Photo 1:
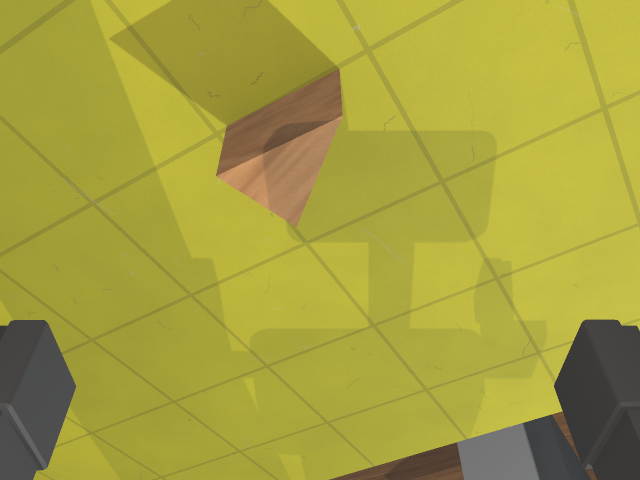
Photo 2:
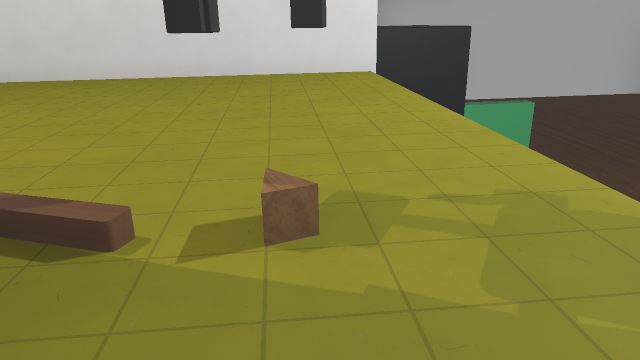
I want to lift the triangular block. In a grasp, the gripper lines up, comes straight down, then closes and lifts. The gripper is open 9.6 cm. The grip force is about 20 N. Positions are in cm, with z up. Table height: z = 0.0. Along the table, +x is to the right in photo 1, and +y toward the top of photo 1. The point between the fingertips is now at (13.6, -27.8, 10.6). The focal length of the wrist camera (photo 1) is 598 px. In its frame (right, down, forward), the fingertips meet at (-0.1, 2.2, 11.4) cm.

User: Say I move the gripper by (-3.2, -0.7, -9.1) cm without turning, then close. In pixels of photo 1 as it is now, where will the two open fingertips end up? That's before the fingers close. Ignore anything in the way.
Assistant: (60, 135) and (367, 135)

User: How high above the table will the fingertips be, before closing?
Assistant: 1.4 cm

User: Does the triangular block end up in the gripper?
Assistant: Yes.

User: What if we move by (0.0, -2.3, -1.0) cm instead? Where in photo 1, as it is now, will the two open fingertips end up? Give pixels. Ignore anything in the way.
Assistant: (105, 381) and (525, 380)
